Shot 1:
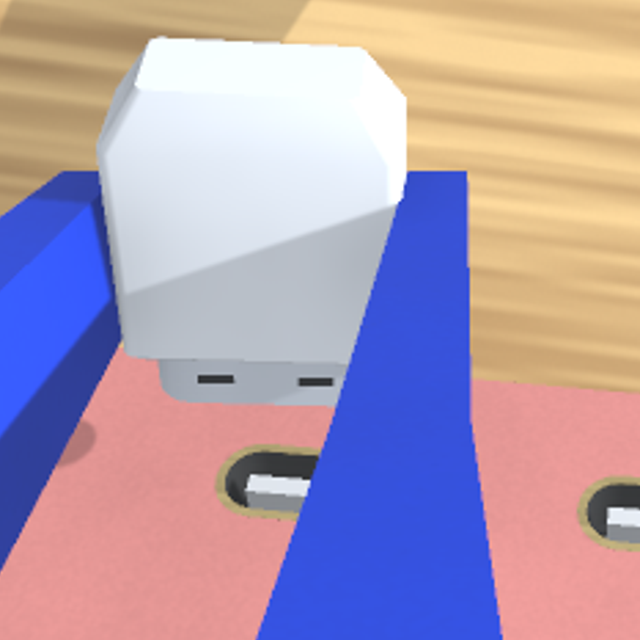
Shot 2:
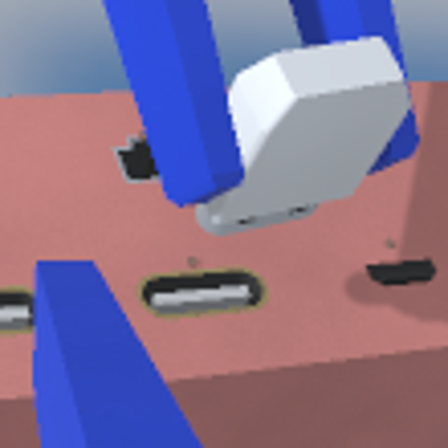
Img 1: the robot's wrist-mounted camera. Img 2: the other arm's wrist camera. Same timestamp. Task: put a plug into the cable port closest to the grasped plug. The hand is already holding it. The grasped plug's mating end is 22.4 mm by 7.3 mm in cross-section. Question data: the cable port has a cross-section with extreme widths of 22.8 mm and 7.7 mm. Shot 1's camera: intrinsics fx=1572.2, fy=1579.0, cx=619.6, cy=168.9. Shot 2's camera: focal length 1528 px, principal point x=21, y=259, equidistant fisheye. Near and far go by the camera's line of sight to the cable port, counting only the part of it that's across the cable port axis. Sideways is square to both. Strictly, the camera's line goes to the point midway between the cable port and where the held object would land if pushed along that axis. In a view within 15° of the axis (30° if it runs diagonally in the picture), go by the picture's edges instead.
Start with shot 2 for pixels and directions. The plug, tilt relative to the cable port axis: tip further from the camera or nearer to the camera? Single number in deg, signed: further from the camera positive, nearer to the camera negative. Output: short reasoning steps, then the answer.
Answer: Tip at x=256, y=209
30 mm back along its center line: x=319, y=101
If it were straight, that would be at x=317, y=83
The difference has a component of 14.3 px nearer to the camera
At about 4.28 px/mm, that's 14.3 / 4.28 = 3.3 mm
Its tail end leans asin(3.3 / 30) = 6° that way, so its tip points further from the camera
=> +6

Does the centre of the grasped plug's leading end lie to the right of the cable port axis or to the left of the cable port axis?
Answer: right

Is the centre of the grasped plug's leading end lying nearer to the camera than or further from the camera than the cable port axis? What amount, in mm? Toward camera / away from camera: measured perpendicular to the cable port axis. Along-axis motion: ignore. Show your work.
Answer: Shot 2: tip at x=256, y=209, cable port at x=203, y=292
Shot 1: tip at x=272, y=380, cable port at x=325, y=485
Let g be the gap along the axis, d the offset away from shot 2's camera, and s the offset to the right in shot 2
s ≈ 1.7 mm
In shot 2 it looks 16.1 mm out along the axis: 0.66 g + 0.75 d = 16.1
In shot 1 it looks 11.5 mm out along the axis: 0.58 g - 0.43 d + 0.69 s = 11.5
Solving: g = 20.4 mm, d = 3.5 mm
=> further, 3.5 mm

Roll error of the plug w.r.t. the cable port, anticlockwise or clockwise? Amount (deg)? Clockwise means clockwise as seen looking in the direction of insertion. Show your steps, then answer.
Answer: Across its tip, its midline runs from x=247, y=190 to x=265, y=227
Matched to the cable port, that would run from x=249, y=190 to x=262, y=227
So it's rolled about 7° anticlockwise
=> anticlockwise, 7°

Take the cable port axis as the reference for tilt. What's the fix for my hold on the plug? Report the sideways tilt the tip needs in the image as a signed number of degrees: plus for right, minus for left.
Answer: 3°

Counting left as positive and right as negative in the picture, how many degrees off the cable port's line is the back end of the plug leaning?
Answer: -3°
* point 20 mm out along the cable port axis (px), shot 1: x=310, y=373
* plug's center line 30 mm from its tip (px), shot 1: x=258, y=146
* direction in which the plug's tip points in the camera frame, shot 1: [-0.09, 0.79, 0.61]
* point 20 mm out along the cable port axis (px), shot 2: x=239, y=219
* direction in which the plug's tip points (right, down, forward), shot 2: [-0.19, 0.51, 0.84]
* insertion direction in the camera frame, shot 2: [-0.20, 0.61, 0.77]
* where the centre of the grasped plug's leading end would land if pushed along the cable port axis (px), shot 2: x=219, y=283
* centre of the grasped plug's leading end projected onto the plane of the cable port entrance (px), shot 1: x=291, y=494

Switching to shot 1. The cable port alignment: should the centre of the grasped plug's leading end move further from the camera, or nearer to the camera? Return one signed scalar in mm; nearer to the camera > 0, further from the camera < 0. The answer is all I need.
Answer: -0.3

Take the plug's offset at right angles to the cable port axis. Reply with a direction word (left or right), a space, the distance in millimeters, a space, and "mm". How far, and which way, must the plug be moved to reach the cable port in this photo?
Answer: right 3.9 mm

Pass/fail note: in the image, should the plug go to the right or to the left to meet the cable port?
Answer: To the right

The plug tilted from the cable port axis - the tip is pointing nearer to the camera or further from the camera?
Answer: nearer

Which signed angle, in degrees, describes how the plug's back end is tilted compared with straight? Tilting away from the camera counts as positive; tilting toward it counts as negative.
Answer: +6°
